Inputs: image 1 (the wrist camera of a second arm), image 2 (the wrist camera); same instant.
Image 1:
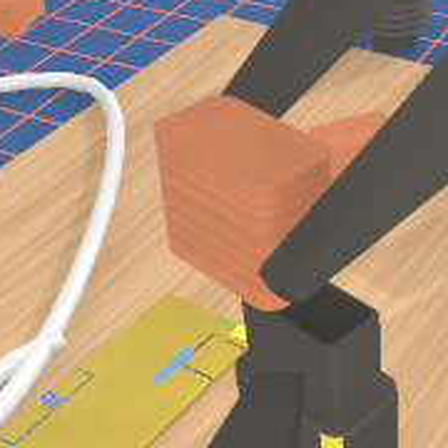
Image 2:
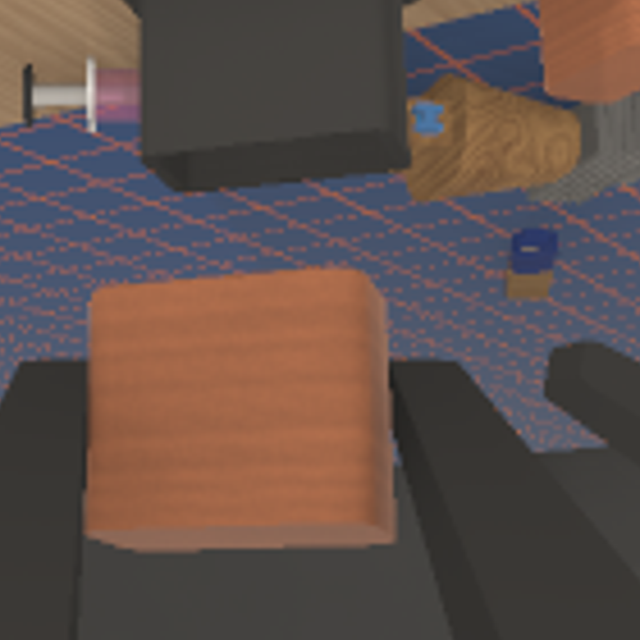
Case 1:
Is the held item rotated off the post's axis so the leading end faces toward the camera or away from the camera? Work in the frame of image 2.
Away
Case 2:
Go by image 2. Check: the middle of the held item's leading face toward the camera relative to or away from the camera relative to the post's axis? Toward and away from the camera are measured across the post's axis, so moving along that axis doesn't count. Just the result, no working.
Away
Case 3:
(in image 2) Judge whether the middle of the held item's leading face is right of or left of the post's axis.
Left
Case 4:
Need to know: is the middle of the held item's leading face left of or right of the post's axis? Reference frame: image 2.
Left
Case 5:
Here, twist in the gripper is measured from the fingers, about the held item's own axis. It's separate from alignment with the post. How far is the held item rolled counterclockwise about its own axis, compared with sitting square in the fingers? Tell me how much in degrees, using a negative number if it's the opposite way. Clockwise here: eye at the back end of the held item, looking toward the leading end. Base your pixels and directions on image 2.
19.0
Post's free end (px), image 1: (309, 302)
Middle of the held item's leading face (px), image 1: (249, 259)
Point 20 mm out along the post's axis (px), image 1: (302, 219)
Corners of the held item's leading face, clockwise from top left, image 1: (159, 246), (231, 208), (341, 272), (269, 318)
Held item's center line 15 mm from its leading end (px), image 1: (244, 190)
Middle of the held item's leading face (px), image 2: (239, 298)
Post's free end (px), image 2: (276, 163)
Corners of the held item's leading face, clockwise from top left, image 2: (79, 286), (361, 262), (391, 309), (134, 328)
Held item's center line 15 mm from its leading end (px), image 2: (240, 436)
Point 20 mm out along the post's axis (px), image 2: (282, 353)
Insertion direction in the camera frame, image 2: [0.00, -0.96, 0.28]
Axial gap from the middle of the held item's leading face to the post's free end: 12.1 mm
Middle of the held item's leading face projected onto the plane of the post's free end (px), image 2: (236, 191)
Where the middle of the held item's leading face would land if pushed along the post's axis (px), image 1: (255, 308)
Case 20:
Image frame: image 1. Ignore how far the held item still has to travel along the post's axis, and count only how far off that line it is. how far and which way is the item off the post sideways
10.2 mm left
